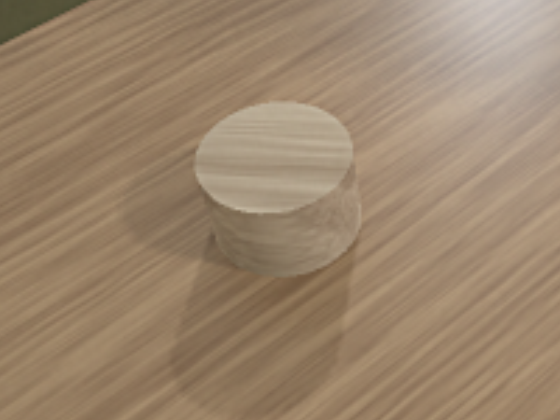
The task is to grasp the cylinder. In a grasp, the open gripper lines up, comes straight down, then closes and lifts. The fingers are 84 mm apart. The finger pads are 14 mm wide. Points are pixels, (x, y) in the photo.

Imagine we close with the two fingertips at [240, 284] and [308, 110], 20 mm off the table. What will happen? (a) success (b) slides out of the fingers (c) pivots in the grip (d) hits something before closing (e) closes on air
a
